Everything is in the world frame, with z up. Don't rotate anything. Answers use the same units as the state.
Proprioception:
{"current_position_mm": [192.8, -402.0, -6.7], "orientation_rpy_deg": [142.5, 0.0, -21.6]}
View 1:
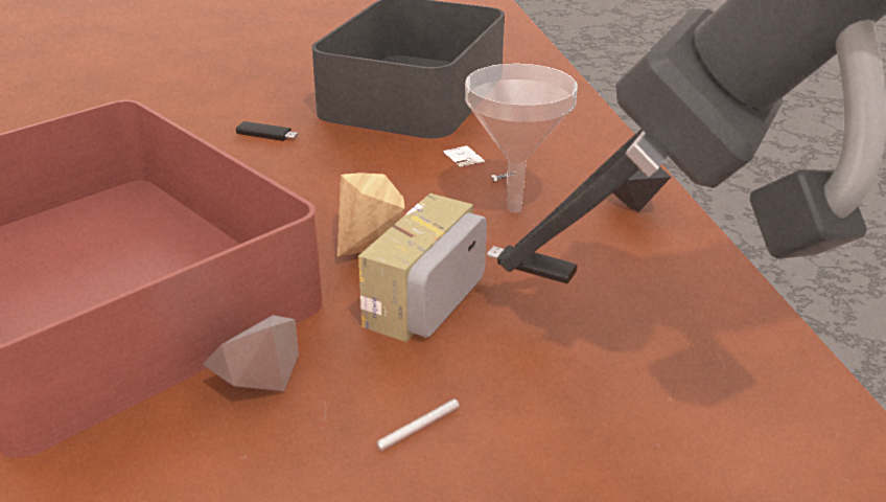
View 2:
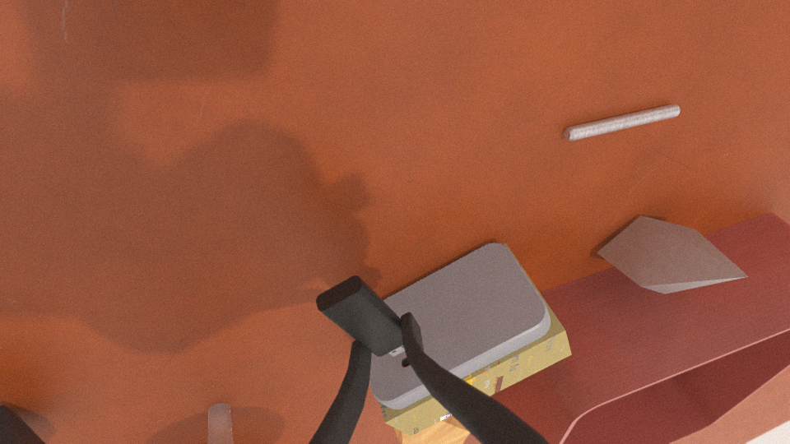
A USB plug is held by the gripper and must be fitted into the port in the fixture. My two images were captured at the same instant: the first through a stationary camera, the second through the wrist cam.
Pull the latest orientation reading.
[142.5, 0.0, -21.6]
